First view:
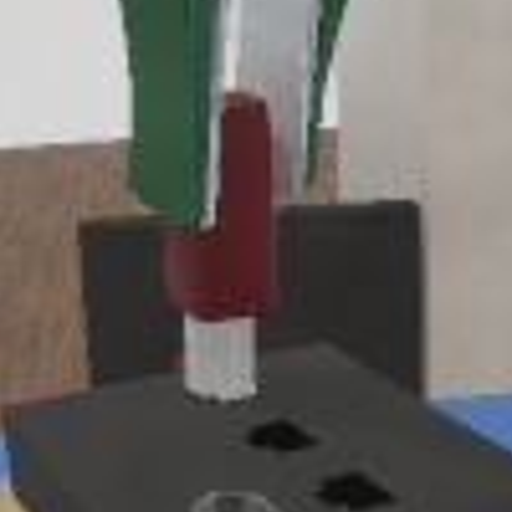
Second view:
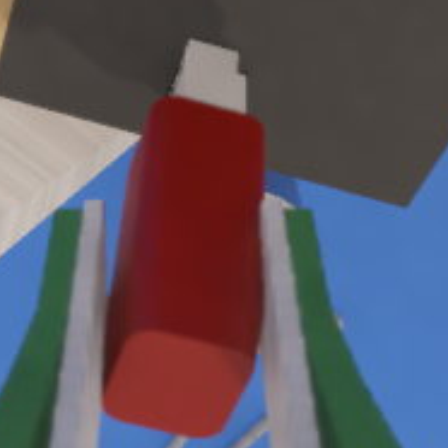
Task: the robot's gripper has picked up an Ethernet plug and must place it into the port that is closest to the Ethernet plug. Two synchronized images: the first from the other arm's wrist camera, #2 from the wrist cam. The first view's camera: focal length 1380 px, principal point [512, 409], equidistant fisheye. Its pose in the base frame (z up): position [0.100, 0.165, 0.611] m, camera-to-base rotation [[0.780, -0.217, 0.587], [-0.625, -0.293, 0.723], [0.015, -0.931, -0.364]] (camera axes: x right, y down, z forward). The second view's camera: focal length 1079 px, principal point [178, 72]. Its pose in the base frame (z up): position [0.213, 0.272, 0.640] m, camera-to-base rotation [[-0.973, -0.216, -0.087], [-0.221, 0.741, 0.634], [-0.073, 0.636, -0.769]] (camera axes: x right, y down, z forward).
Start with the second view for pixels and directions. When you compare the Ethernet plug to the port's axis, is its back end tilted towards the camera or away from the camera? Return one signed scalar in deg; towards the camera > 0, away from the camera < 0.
+3
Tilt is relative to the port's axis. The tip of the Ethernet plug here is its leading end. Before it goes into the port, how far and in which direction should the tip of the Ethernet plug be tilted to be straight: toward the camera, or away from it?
3° toward the camera
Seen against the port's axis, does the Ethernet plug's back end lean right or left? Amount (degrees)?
0 degrees
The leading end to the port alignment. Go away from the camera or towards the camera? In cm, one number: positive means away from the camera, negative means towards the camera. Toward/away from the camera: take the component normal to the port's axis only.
0.0
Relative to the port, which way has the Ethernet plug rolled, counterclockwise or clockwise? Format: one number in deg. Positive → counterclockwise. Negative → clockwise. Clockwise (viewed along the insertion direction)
+1
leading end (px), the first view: [222, 388]
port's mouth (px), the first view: [222, 390]
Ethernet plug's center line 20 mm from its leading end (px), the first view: [219, 275]
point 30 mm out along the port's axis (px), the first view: [213, 218]
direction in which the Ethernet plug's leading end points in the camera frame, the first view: [-0.05, 0.92, 0.40]
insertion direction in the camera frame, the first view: [-0.01, 0.93, 0.36]
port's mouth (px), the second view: [201, 76]
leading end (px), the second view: [201, 78]
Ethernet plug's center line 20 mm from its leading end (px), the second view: [192, 179]
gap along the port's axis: 0.0 cm
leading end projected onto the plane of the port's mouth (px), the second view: [201, 75]
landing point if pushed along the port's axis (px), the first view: [223, 390]
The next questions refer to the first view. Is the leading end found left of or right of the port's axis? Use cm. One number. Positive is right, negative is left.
0.0
